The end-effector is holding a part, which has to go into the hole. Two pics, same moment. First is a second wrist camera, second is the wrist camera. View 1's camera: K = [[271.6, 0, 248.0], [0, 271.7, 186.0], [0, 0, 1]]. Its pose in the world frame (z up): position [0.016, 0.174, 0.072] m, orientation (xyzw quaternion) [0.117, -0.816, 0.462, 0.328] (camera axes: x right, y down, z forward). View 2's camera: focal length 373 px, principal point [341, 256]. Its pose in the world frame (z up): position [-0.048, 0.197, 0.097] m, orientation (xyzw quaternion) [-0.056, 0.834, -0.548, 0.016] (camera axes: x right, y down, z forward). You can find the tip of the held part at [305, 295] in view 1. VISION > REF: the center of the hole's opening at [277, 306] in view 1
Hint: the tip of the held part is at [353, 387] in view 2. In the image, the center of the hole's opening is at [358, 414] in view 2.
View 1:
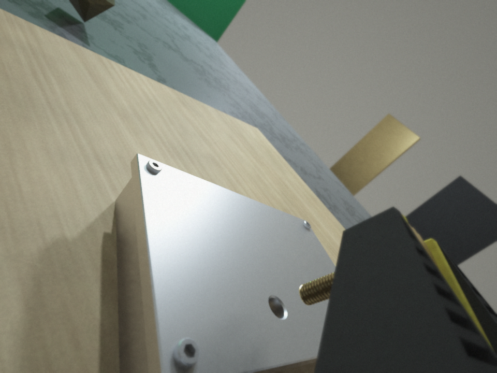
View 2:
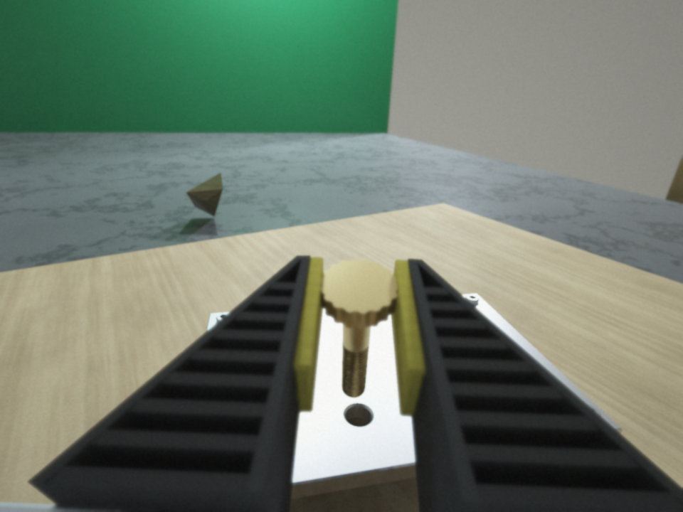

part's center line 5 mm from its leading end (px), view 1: [319, 290]
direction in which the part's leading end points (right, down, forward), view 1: [-0.65, 0.51, 0.56]
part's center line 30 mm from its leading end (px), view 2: [358, 297]
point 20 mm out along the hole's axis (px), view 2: [363, 351]
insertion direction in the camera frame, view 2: [-0.04, 0.92, 0.40]
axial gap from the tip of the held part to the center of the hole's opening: 12.3 mm
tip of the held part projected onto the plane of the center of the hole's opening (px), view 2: [351, 425]
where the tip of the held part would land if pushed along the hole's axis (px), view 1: [276, 316]

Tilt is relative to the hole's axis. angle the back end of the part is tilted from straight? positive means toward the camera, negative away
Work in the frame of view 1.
+9°

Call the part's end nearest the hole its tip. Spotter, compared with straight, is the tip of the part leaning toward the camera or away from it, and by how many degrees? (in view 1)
Away from the camera, 9°

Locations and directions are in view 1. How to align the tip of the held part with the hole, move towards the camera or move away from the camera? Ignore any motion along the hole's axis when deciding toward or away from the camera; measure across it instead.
away

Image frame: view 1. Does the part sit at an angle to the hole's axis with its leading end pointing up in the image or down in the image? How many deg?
up, 12°

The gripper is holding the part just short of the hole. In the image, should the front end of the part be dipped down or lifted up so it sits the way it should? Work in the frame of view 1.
down

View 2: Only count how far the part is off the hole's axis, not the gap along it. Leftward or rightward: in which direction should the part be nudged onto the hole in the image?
Rightward

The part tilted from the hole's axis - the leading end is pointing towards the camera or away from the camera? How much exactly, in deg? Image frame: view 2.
away, 15°

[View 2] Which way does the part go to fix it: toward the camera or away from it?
Away from the camera, 3.7 mm.

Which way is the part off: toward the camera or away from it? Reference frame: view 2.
Toward the camera, 3.7 mm.
